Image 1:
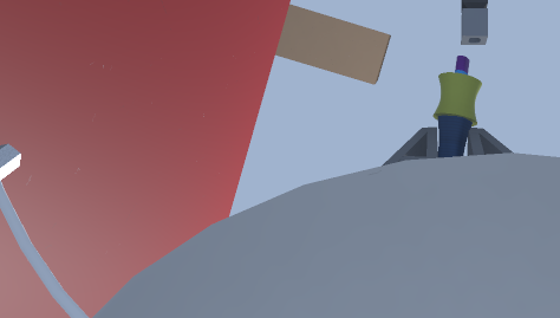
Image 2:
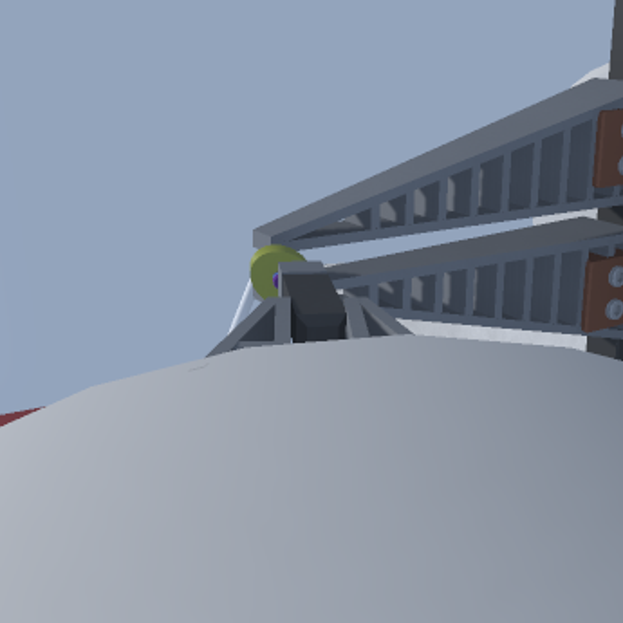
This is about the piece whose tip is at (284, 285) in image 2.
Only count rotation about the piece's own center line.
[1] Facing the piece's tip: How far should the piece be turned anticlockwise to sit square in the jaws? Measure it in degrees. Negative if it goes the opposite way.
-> 27
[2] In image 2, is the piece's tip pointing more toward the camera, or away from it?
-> toward
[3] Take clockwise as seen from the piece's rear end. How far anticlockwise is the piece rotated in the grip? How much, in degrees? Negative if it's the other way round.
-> 27
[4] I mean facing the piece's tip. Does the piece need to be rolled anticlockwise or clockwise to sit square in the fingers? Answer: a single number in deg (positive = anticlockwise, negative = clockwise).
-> 27
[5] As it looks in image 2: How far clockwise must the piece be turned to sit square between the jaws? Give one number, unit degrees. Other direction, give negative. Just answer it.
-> -27
